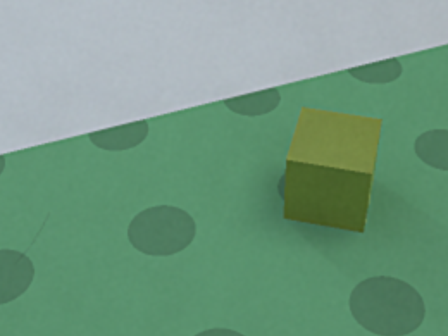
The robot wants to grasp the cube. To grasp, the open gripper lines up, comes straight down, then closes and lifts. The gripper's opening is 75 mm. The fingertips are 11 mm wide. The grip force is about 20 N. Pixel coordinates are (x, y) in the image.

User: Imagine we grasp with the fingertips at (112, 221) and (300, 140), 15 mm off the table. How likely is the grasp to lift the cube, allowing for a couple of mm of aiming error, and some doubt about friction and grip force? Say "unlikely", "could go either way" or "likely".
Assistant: unlikely
